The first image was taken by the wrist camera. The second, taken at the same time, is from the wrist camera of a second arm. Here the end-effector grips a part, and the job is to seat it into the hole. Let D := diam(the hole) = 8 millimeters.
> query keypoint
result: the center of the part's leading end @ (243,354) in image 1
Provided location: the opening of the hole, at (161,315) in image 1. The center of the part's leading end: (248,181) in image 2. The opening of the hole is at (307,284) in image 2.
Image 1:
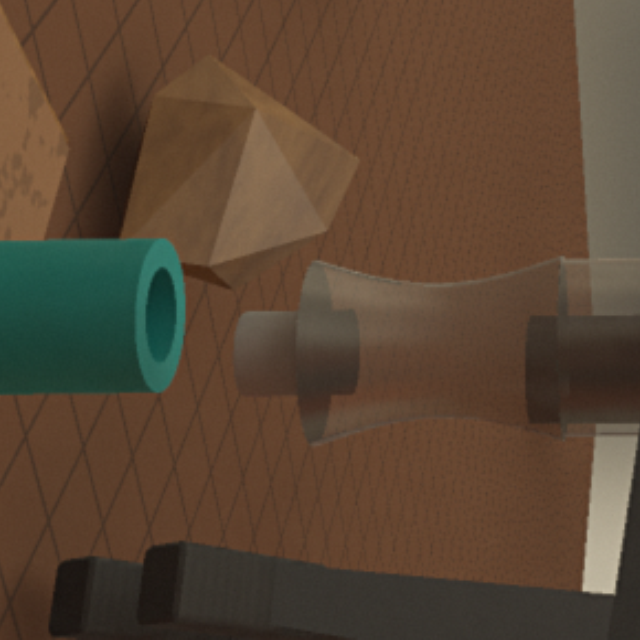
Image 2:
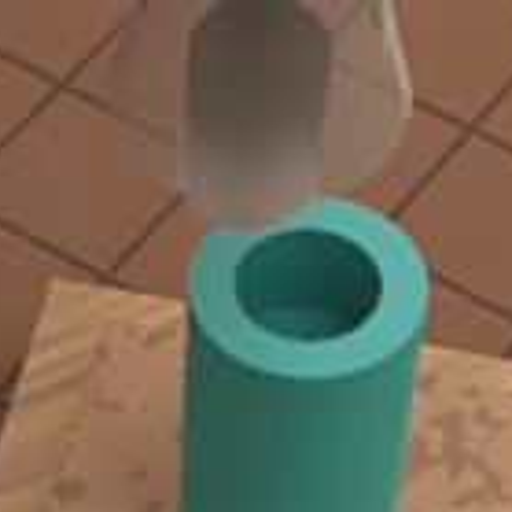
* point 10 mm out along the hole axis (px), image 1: (280,313)
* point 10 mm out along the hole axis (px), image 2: (321,143)
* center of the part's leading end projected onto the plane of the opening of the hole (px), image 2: (241,283)
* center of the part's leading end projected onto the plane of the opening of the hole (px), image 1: (155,355)

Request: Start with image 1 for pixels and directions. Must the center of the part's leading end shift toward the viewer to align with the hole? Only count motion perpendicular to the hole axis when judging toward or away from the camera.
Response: no

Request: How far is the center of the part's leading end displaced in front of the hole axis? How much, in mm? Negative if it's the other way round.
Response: 1.2

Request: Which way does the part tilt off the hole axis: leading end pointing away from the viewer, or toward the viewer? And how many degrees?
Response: toward, 1°
